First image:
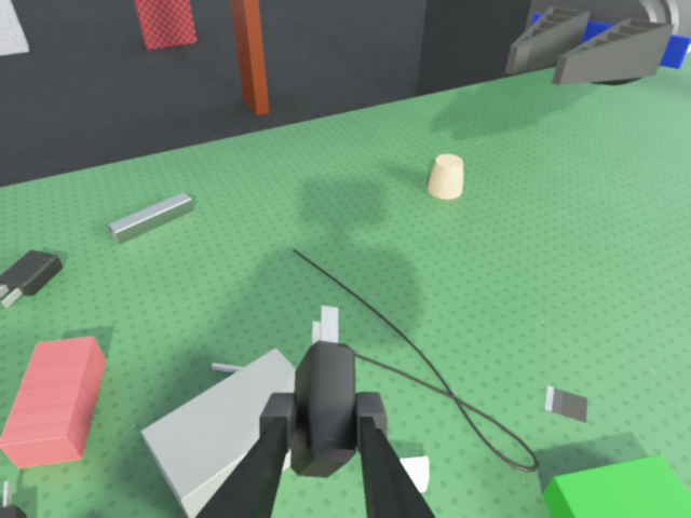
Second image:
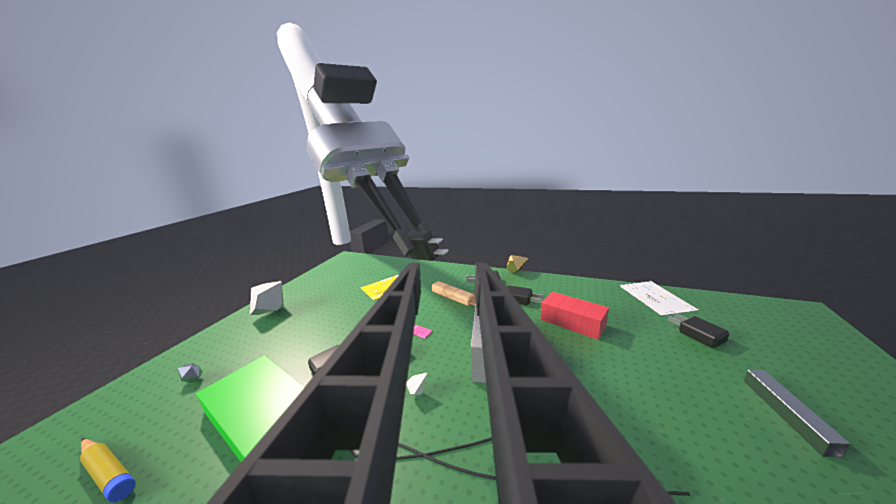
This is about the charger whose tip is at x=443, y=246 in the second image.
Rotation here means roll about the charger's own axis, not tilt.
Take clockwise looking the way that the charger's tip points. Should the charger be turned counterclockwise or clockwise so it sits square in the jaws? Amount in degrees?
17° counterclockwise
